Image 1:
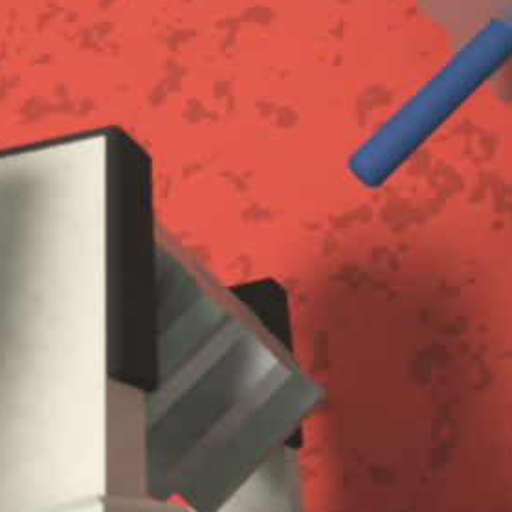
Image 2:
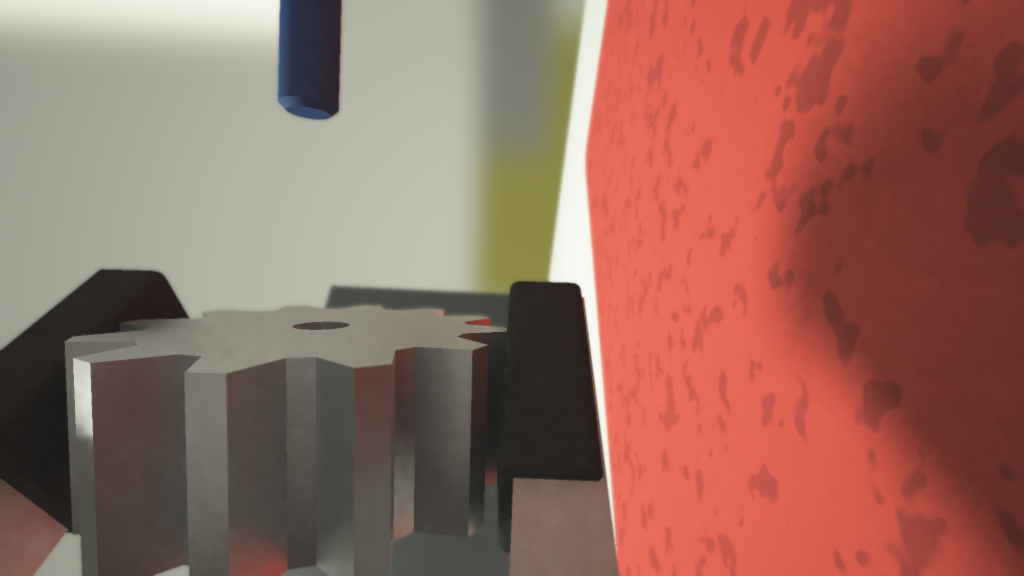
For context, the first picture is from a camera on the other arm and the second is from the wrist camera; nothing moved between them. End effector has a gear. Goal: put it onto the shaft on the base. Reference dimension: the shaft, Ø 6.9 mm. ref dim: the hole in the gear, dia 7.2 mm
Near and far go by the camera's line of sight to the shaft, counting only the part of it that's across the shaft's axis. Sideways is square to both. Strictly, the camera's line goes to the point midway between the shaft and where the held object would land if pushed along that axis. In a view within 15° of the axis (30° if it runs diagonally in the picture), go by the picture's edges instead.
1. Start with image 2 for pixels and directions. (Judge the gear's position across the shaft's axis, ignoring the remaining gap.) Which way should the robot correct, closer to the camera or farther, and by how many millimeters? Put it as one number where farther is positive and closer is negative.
-5.0 mm
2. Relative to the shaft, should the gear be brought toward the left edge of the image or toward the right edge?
It should be brought toward the left edge.
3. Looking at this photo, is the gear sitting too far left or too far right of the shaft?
It's sitting too far right.
